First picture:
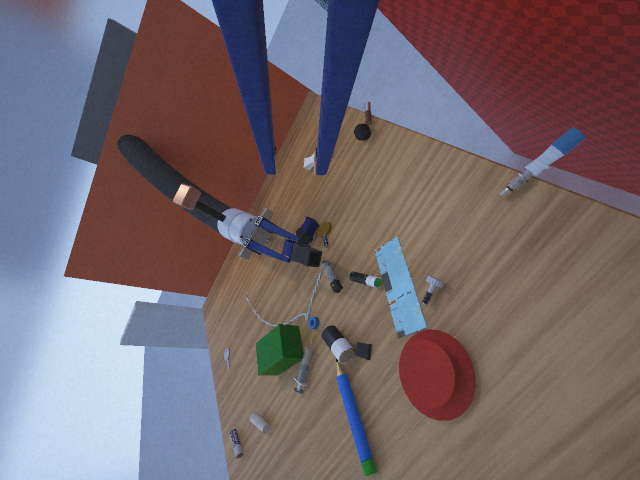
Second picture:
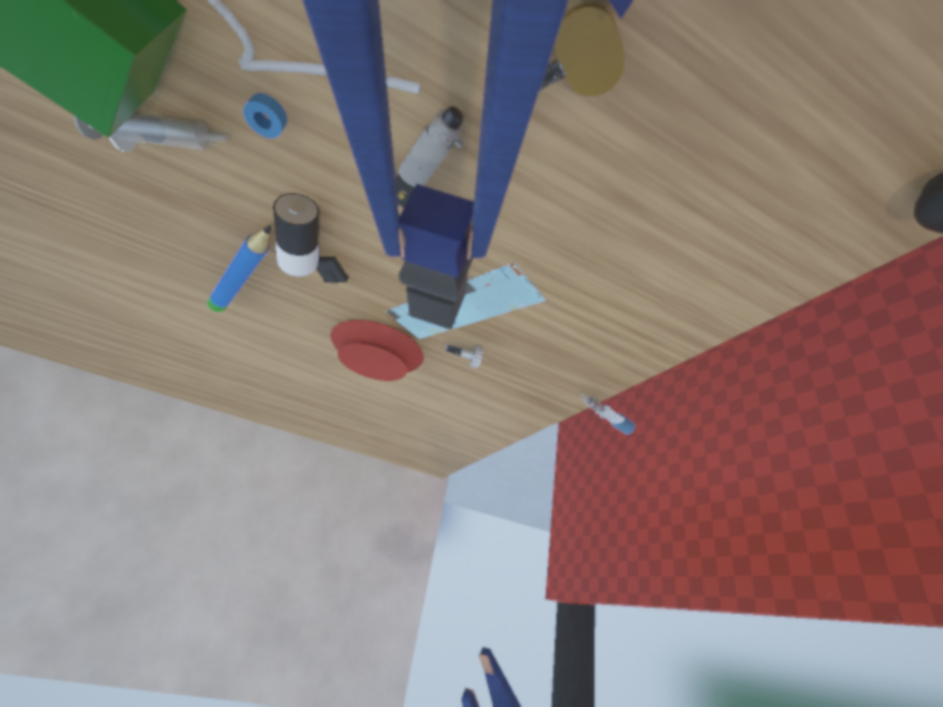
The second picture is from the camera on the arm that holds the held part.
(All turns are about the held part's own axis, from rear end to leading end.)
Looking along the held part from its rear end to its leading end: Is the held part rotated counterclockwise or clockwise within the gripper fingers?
clockwise
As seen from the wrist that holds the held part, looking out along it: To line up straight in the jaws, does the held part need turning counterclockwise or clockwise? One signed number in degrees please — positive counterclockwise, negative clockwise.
20
